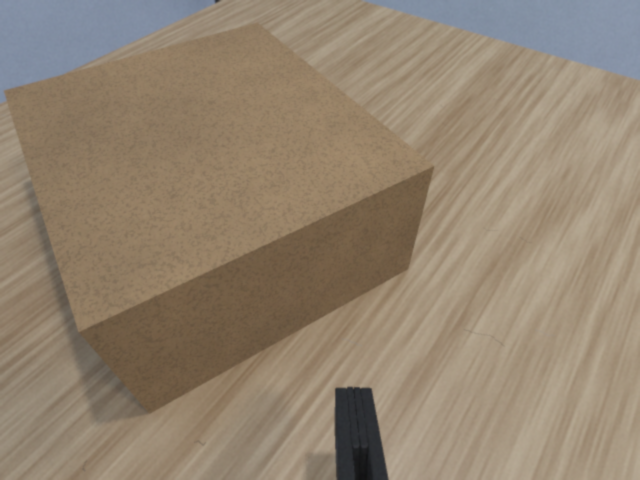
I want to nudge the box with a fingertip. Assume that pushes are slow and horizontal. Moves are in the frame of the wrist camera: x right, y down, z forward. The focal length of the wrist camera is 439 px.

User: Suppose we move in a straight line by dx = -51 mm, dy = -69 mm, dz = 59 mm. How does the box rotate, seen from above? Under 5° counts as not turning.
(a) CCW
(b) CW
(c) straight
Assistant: c
